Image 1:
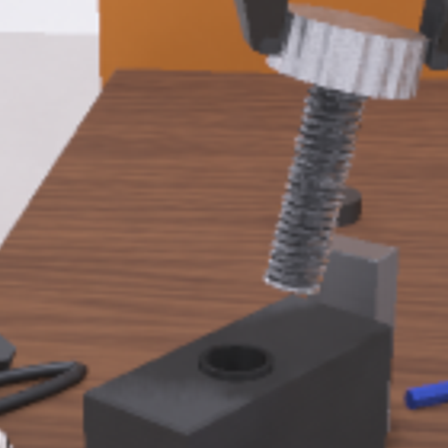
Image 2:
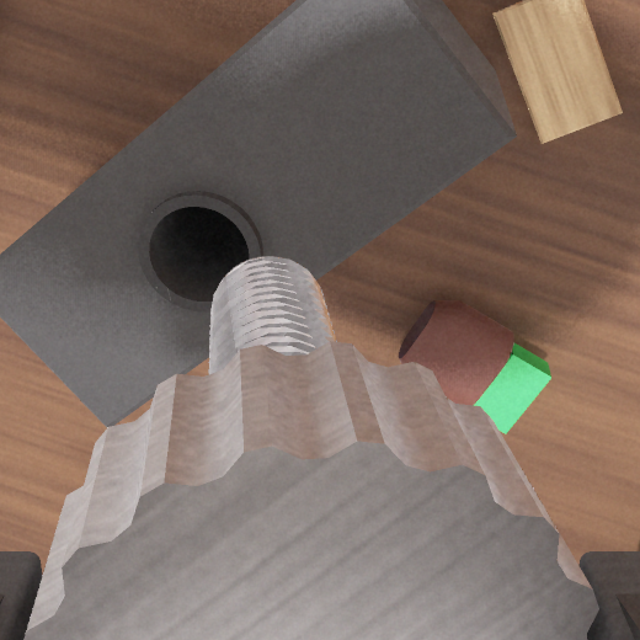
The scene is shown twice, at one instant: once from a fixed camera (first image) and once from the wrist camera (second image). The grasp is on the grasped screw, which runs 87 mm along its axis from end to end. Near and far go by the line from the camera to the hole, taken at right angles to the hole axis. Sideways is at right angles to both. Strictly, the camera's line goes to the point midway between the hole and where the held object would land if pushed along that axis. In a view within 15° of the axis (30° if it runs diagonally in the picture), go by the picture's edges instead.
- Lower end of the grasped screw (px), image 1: (291, 285)
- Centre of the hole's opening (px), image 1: (236, 358)
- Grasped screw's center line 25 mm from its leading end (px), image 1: (309, 212)
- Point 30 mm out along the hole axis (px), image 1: (237, 275)
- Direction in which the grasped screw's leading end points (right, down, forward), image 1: [-0.20, 0.91, 0.36]
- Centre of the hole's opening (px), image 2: (198, 255)
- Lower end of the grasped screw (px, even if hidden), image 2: (268, 307)
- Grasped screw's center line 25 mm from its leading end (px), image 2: (276, 369)
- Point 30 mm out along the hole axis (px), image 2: (156, 320)
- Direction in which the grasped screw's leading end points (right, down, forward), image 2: [-0.09, -0.30, 0.95]
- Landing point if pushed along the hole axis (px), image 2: (289, 254)
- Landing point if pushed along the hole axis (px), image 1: (289, 353)
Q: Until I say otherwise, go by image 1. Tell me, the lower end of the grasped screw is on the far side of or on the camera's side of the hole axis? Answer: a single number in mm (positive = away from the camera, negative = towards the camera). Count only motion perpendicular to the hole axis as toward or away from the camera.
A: 5.0
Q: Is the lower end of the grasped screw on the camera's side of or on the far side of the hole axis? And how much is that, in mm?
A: 5.0 mm to the far side
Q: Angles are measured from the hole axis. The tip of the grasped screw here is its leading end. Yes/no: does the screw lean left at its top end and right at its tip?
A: no
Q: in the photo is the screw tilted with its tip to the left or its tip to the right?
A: left
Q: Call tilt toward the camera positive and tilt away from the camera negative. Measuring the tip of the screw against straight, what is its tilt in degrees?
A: +6°
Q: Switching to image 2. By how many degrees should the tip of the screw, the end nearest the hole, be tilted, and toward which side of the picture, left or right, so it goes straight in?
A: 9° to the right
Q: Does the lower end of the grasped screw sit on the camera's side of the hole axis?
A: Yes
